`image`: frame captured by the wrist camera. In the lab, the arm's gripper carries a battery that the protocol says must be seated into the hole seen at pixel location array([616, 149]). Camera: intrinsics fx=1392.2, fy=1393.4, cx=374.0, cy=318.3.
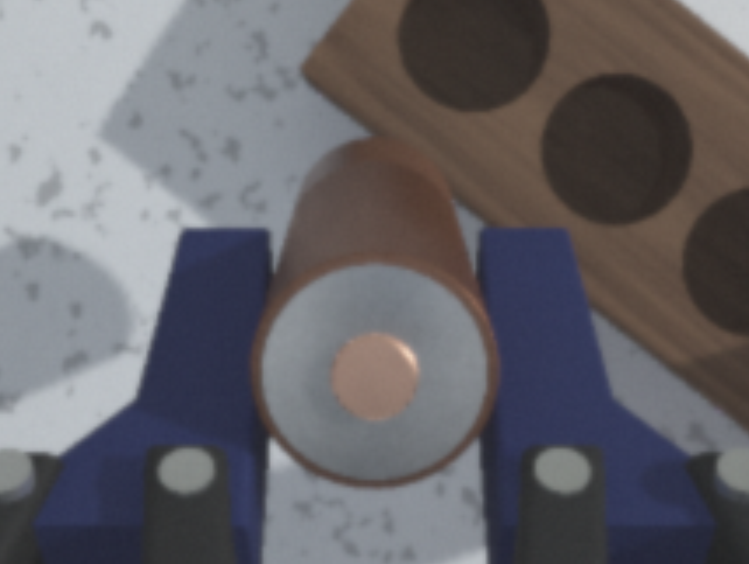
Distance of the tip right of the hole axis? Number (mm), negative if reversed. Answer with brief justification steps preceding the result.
Tip at [374, 215], hole at [616, 149]
Gap along the axis ≈ 11.7 mm
Pushed straight in, it lands at [374, 215]
Its miss has a component of 241.6 px left
Scale that way ≈ 7.12 px/mm
Offset = 241.6 / 7.12 = 33.9 mm
So: -33.9
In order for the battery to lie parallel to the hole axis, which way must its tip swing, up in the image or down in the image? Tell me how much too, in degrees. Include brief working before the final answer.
Tip at [374, 215]
50 mm back along its center line: [374, 313]
If it were straight, that would be at [373, 215]
The difference has a component of 98.3 px down in the image
At about 10.3 px/mm, that's 98.3 / 10.3 = 9.5 mm
Its rear end leans asin(9.5 / 50) = 11° that way, so its tip points up in the image
So: Down, 11°
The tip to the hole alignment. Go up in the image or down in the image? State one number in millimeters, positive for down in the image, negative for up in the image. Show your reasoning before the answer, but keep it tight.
Tip at [374, 215], hole at [616, 149]
Gap along the axis ≈ 11.7 mm
Pushed straight in, it lands at [374, 215]
Its miss has a component of 66.1 px down in the image
Scale that way ≈ 7.16 px/mm
Offset = 66.1 / 7.16 = 9.2 mm
So: -9.2
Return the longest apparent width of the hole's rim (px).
154 px
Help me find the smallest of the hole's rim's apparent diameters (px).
150 px
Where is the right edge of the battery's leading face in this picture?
[453, 215]
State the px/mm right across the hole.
7.1
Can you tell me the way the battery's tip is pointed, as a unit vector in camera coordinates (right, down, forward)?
[0.00, -0.26, 0.97]
